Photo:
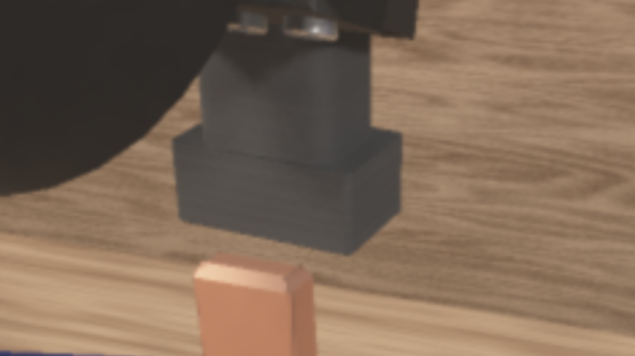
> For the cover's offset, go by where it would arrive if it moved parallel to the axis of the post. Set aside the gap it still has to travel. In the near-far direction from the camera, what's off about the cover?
It's too near the camera.
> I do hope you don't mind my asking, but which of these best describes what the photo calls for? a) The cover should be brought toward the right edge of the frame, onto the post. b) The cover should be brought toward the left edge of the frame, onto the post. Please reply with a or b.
b
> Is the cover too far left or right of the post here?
right
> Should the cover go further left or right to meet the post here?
left
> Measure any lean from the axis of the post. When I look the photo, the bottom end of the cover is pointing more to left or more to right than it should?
left
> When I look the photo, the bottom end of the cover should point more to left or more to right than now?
right
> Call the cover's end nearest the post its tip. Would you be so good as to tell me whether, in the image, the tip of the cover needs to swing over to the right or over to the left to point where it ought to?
It needs to swing 2° over to the right.
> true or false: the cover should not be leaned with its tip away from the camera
true
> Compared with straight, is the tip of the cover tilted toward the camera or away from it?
The tip is tilted 2° away from the camera.
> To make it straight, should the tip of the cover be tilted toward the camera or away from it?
The tip should be tilted 2° toward the camera.
